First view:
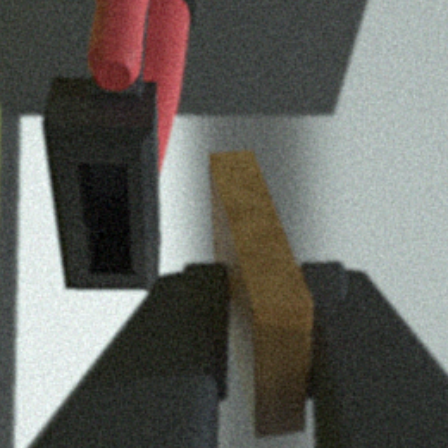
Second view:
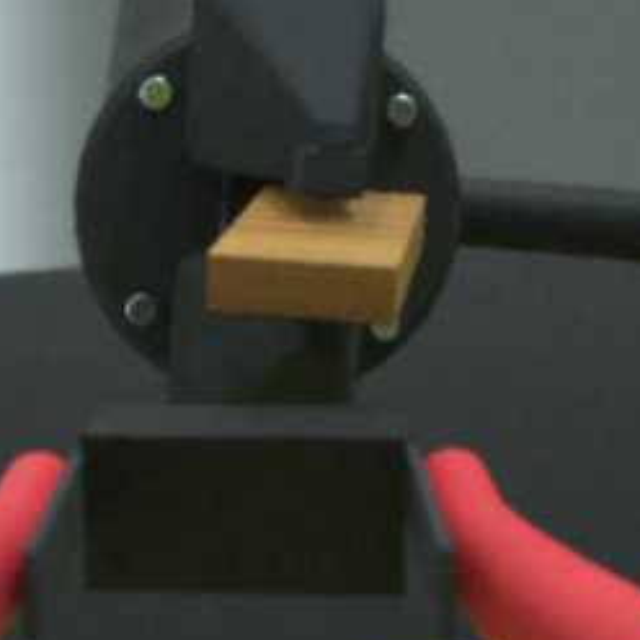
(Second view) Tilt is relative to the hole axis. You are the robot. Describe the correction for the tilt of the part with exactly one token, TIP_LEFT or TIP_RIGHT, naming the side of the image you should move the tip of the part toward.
TIP_RIGHT
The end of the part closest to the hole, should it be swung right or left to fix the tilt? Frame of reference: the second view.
It should be swung right.
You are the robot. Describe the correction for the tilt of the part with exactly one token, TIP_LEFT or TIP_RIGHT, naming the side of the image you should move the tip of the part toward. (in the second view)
TIP_RIGHT
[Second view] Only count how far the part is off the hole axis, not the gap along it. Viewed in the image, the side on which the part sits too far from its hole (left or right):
Right
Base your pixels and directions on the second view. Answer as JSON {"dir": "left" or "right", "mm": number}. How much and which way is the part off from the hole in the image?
{"dir": "right", "mm": 4.7}
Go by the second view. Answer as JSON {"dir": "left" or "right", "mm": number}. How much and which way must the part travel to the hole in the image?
{"dir": "left", "mm": 4.7}
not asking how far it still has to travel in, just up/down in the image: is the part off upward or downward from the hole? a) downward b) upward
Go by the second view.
b
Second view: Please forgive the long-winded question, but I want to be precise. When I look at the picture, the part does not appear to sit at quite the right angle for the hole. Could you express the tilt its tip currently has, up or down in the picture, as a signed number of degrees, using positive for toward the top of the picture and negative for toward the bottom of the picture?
-7°
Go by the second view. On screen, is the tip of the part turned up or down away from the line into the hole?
down
